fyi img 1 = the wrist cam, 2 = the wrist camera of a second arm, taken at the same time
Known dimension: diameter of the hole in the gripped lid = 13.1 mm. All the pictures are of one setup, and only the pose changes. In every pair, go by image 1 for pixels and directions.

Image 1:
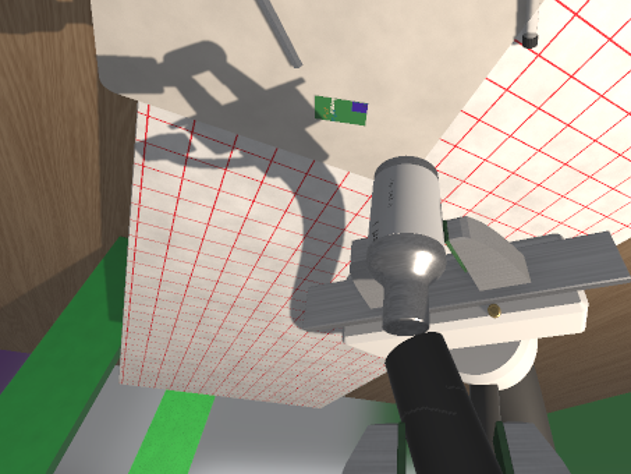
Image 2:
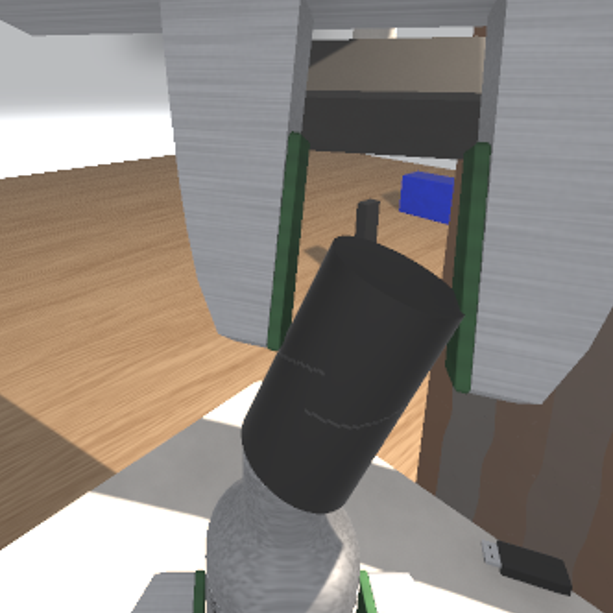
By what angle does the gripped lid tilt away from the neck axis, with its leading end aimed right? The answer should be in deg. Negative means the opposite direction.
-21
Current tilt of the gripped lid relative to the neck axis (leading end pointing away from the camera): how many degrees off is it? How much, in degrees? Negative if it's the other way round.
5

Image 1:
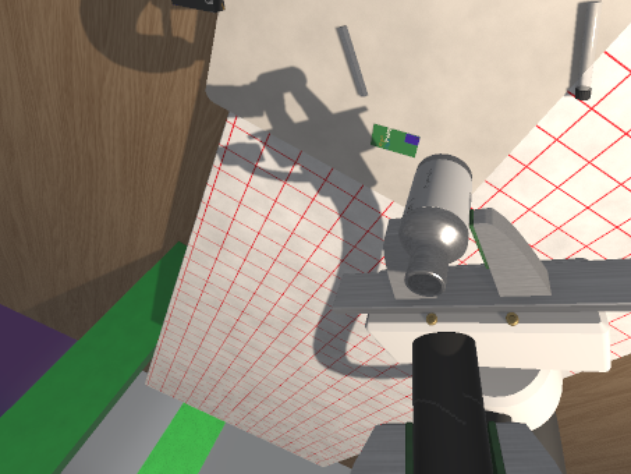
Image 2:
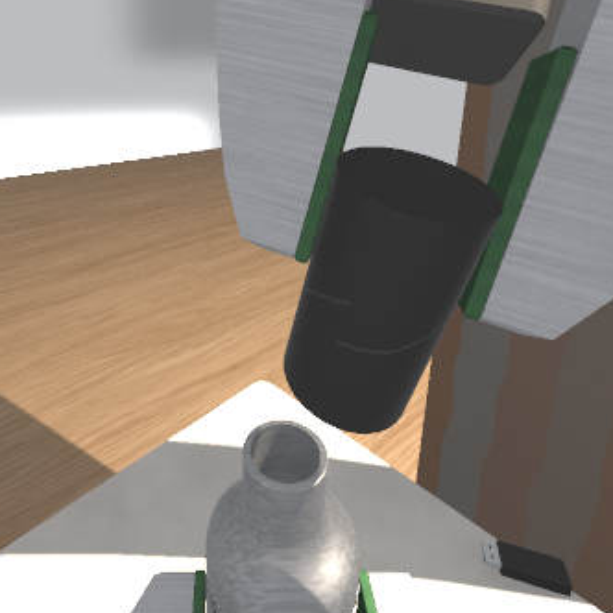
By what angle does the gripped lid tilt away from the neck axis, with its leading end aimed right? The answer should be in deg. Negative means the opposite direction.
-12
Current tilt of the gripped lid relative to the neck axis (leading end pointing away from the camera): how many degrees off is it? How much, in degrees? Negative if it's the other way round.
-9
